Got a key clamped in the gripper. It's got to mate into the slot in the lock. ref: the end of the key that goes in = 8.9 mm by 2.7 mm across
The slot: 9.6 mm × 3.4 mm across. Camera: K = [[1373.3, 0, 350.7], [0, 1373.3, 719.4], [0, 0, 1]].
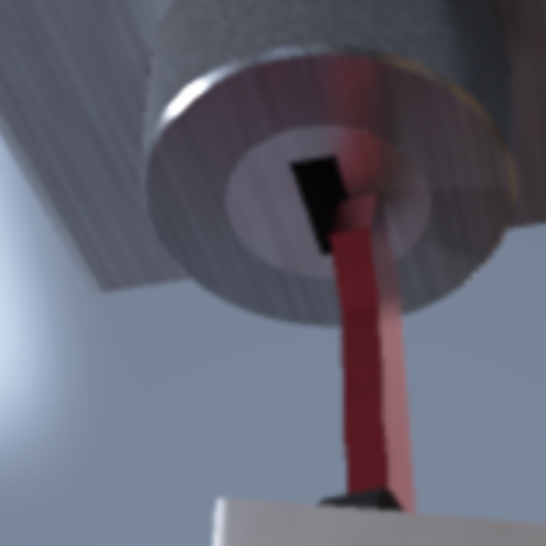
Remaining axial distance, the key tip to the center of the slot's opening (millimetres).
0.7 mm
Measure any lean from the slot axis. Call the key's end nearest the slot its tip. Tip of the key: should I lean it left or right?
Right.
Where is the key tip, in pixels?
(363, 211)
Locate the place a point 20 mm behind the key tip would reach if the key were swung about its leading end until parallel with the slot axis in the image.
(362, 443)
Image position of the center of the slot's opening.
(328, 207)
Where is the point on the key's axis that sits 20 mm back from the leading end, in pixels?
(376, 440)
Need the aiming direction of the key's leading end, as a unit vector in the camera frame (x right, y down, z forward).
[-0.04, -0.91, 0.41]
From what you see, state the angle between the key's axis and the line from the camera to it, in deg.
45.4 deg
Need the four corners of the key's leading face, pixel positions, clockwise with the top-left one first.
(339, 202), (376, 193), (386, 220), (350, 228)
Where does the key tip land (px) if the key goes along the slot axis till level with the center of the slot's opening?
(363, 203)
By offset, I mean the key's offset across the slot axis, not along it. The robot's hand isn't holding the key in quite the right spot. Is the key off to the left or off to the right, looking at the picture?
It's off to the right.
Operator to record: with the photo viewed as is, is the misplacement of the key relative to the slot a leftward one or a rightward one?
Rightward
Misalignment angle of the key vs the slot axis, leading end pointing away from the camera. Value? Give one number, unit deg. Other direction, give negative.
+1.0
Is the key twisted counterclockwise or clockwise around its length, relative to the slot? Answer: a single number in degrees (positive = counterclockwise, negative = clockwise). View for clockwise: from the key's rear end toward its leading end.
+3.1
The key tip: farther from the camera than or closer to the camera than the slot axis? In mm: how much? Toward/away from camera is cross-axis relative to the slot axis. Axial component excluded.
closer, 0.4 mm
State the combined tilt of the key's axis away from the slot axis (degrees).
3.0 deg
